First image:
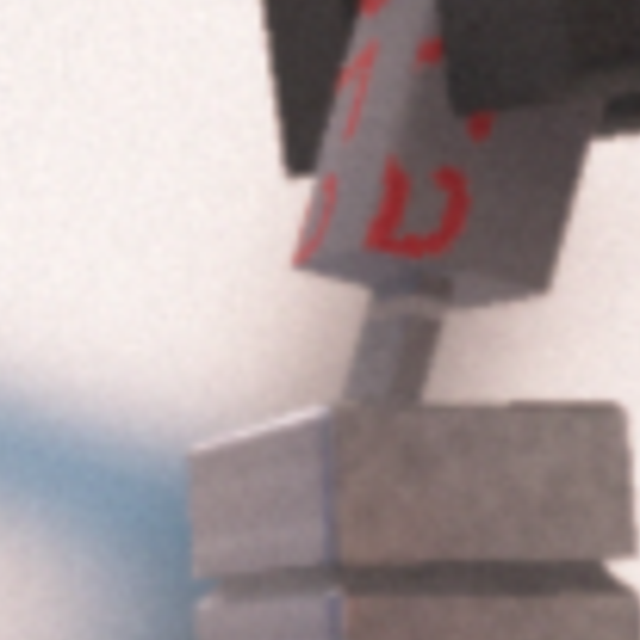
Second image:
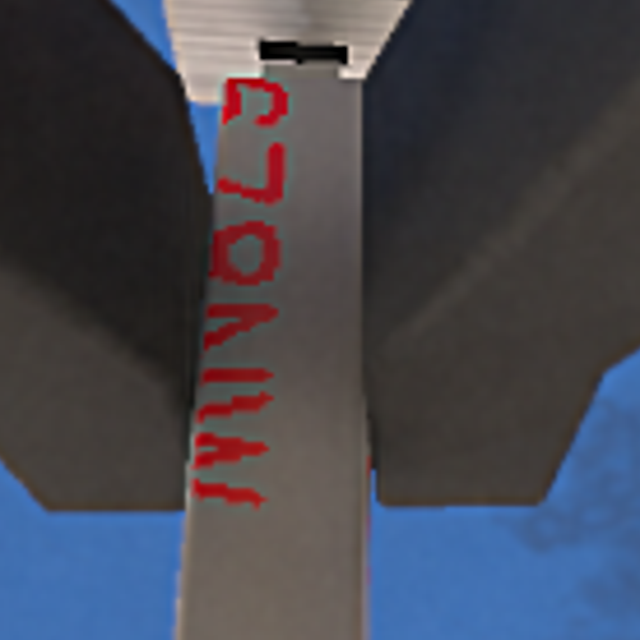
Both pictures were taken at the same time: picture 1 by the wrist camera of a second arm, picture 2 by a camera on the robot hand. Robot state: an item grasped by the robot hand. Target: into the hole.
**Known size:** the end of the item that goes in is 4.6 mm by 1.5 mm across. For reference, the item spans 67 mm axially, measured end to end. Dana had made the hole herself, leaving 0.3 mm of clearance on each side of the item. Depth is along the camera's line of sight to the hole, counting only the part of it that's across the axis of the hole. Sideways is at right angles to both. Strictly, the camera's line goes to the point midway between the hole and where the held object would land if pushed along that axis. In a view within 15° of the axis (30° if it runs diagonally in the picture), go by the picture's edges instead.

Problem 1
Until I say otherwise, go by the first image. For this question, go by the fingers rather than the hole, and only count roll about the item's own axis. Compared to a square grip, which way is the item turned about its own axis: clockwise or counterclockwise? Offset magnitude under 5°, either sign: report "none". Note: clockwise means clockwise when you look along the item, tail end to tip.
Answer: none
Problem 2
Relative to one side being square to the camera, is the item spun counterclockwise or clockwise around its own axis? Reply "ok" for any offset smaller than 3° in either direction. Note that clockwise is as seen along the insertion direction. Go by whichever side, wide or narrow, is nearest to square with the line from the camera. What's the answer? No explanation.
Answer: Counterclockwise
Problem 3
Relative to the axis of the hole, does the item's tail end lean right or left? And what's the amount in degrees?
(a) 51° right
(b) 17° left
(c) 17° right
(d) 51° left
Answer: c
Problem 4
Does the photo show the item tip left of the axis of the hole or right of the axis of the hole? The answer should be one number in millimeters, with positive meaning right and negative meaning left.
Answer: 0
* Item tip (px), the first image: (380, 399)
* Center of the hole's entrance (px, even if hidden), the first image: (388, 425)
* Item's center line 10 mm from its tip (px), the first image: (440, 184)
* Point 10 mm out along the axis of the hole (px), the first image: (374, 206)
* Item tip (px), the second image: (302, 72)
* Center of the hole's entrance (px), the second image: (303, 53)
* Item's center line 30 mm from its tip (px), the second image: (284, 459)
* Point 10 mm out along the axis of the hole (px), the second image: (282, 198)
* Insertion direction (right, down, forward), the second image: [0.06, -0.89, 0.46]
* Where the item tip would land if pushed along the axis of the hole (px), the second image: (304, 56)
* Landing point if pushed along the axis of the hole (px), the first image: (381, 424)
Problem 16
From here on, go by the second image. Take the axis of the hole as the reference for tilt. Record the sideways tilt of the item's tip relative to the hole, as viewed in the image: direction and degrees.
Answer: Left, 3°
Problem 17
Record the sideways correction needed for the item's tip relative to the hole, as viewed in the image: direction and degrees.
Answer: Right, 3°
